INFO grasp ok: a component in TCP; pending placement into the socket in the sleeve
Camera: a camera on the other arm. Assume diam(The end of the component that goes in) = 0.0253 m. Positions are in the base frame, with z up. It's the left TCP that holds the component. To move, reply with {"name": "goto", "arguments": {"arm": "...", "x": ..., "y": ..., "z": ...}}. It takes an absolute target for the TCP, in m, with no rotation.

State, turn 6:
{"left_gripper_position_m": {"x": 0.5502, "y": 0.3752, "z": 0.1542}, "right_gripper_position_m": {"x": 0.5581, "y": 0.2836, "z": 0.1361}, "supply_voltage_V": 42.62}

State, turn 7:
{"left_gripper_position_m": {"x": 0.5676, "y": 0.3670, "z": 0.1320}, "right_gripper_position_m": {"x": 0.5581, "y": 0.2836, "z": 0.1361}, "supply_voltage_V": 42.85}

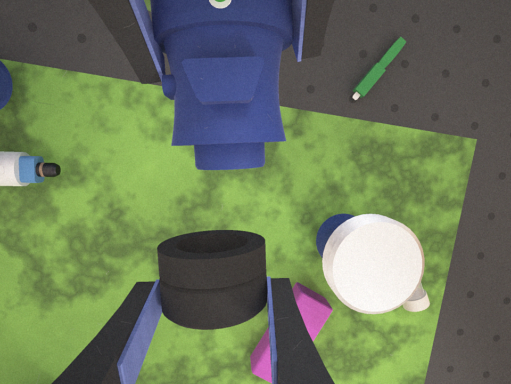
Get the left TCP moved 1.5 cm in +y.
{"name": "goto", "arguments": {"arm": "left", "x": 0.5676, "y": 0.3820, "z": 0.1320}}
